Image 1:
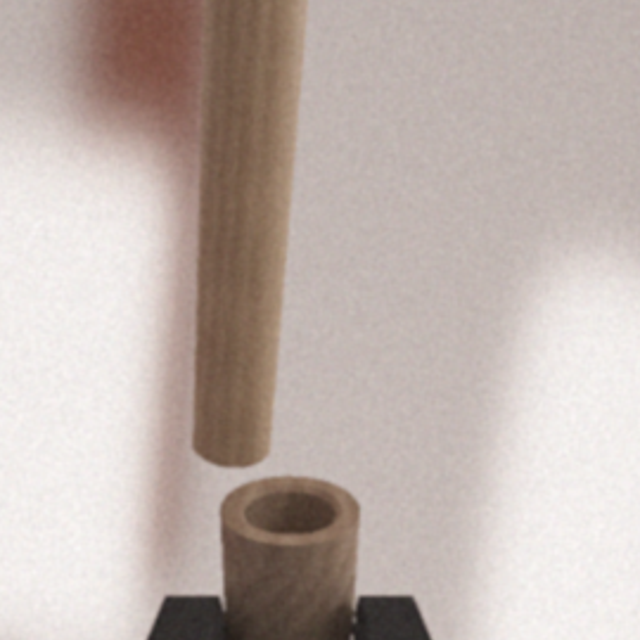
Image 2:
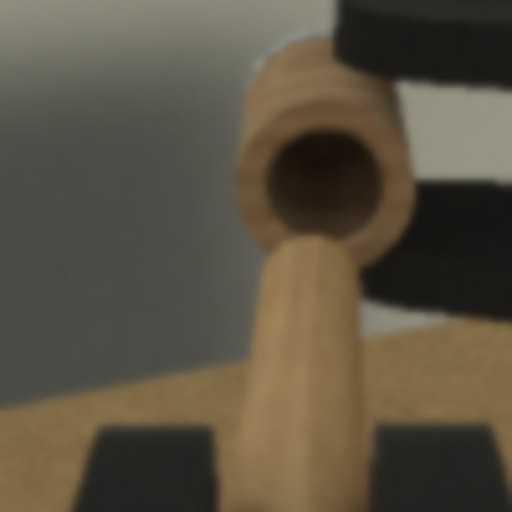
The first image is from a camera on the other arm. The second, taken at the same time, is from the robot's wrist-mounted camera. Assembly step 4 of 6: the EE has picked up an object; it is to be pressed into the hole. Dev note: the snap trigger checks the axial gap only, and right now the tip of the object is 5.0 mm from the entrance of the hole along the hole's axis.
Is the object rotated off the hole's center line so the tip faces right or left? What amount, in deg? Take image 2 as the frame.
0.8 deg right
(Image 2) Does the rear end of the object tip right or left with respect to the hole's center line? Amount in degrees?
0.8 deg left
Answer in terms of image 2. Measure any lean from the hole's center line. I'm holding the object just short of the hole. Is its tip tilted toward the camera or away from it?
Away from the camera.
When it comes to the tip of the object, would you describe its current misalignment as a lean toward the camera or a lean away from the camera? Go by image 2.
Away
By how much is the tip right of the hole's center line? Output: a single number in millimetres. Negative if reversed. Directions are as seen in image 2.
-1.2
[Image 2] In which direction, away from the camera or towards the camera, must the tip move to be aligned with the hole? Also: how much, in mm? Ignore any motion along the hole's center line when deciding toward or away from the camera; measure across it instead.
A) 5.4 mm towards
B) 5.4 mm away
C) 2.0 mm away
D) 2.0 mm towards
A
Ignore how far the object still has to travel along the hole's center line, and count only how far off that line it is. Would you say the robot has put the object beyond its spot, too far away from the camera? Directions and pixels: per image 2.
Yes
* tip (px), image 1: (231, 453)
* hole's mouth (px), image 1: (290, 508)
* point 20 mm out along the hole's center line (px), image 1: (292, 286)
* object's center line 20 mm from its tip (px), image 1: (244, 215)
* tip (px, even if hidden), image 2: (310, 281)
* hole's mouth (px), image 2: (325, 189)
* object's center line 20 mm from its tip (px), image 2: (306, 362)
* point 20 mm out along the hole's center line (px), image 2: (328, 279)
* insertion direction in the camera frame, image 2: [0.02, -0.44, 0.90]
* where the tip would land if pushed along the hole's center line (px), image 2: (310, 259)
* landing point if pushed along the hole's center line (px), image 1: (232, 502)
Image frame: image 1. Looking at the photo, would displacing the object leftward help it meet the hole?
No
